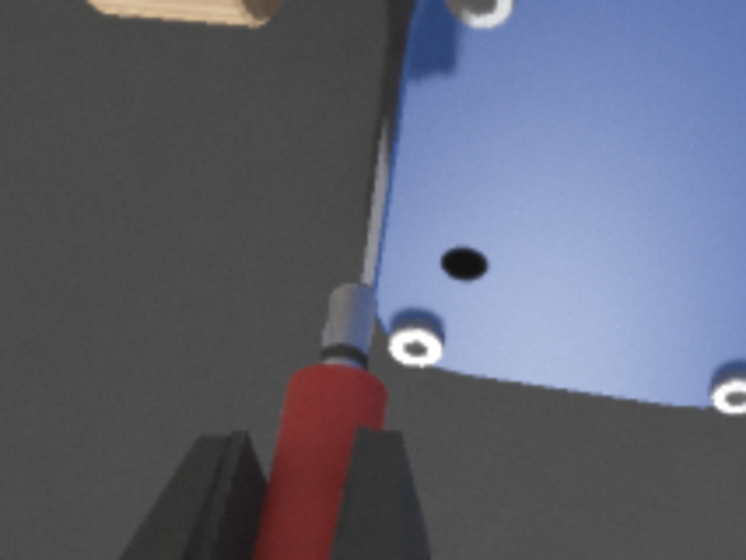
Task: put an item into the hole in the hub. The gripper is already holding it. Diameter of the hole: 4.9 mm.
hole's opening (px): [464, 264]
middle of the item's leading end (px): [354, 297]
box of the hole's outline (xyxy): [440, 247, 488, 281]
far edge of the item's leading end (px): [353, 310]
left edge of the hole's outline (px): [440, 260]
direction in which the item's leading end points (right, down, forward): [-0.02, -0.78, 0.62]
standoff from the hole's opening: 5.4 mm
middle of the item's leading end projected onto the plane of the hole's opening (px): [362, 258]

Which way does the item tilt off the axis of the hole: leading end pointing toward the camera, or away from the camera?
toward

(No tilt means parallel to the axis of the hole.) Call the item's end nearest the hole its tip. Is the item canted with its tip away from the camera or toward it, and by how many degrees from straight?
Tip toward the camera, 6°
